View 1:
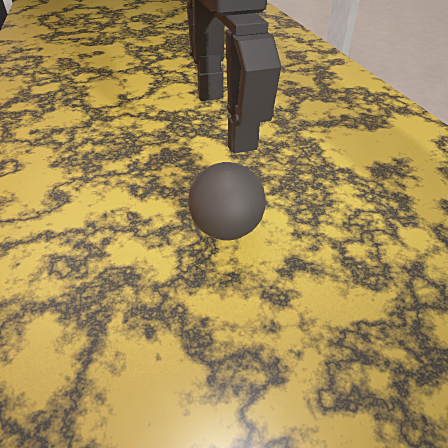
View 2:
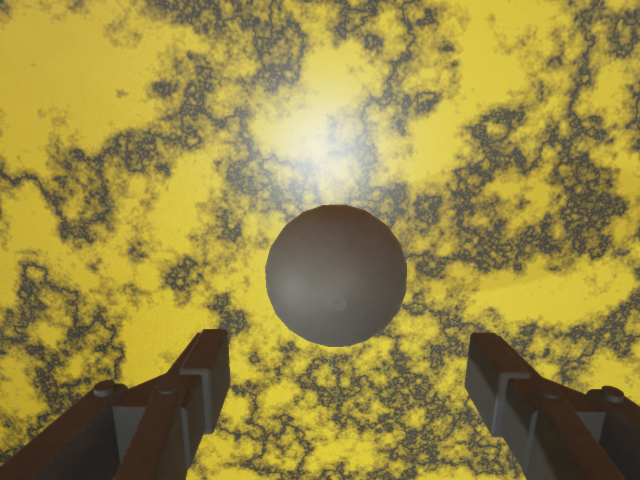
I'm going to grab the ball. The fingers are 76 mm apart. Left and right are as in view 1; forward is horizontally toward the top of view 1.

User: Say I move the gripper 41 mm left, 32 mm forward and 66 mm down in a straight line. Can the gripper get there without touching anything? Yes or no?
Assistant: No
